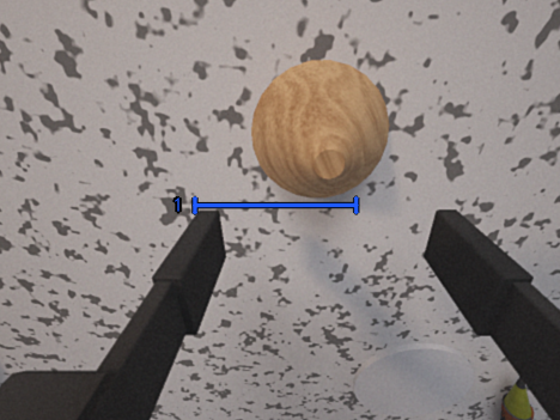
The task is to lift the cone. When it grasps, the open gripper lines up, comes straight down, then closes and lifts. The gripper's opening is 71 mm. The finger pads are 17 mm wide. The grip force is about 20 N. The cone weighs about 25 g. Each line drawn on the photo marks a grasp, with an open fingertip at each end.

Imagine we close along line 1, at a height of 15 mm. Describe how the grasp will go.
A finger catches its edge, and pushes it aside.
